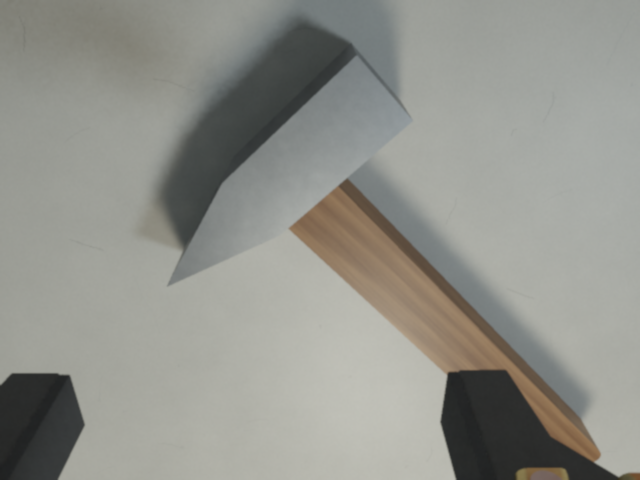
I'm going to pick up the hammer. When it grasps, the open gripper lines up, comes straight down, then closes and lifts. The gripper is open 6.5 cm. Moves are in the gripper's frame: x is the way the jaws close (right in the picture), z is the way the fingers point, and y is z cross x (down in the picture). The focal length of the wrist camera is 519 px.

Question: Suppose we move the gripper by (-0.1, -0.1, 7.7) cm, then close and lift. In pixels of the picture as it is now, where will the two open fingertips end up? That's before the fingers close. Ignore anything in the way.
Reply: (173, 212) and (385, 211)

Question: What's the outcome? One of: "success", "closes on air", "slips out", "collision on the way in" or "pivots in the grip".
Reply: closes on air
